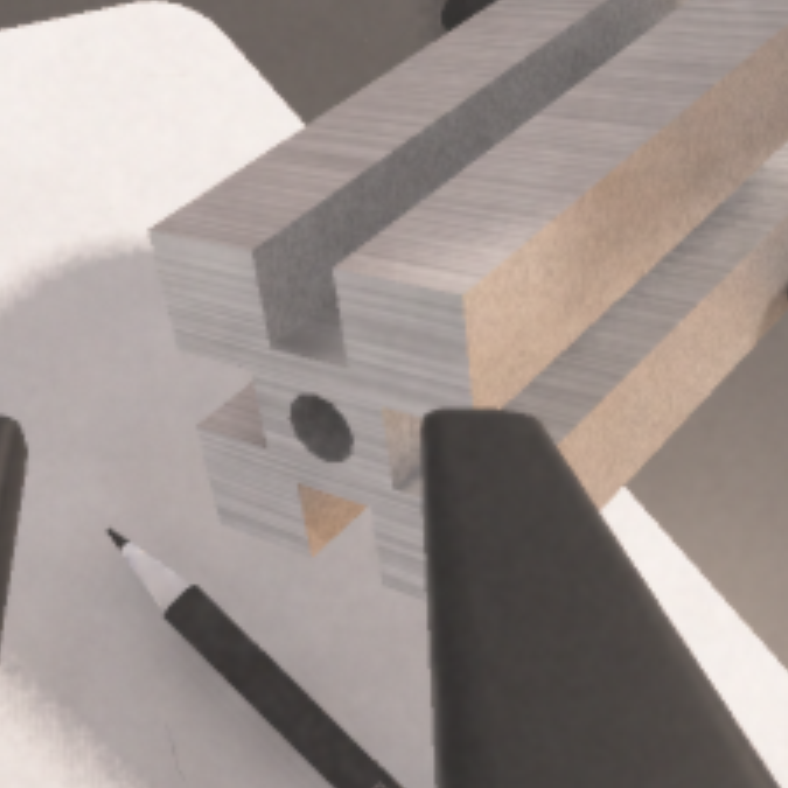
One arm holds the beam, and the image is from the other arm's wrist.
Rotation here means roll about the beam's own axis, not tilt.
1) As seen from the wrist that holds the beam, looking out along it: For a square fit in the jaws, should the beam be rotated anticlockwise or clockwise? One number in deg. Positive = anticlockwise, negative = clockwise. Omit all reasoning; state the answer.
31.9
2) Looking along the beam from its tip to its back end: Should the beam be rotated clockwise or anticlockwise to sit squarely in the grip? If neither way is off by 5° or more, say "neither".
Clockwise
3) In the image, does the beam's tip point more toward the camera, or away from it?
Toward
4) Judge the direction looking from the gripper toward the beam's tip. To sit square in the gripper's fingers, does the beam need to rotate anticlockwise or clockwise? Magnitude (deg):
Anticlockwise, 31.9°
